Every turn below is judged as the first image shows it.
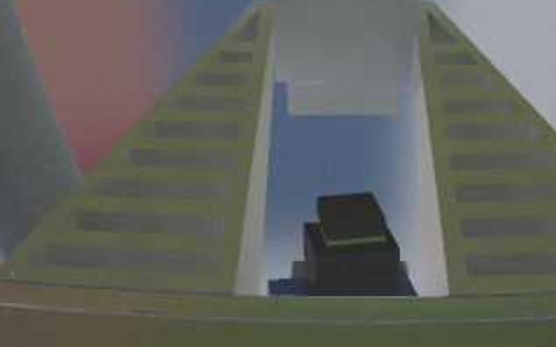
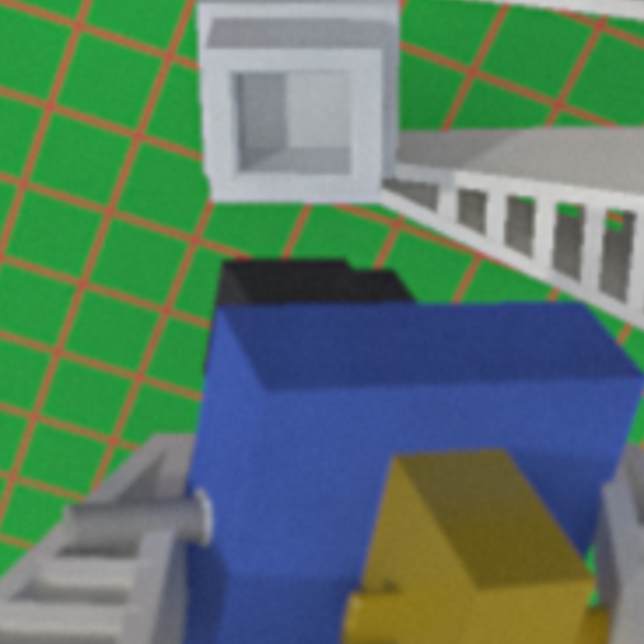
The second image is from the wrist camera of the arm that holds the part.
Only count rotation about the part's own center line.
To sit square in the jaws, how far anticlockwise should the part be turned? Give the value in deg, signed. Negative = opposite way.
-12
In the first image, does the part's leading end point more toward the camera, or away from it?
toward
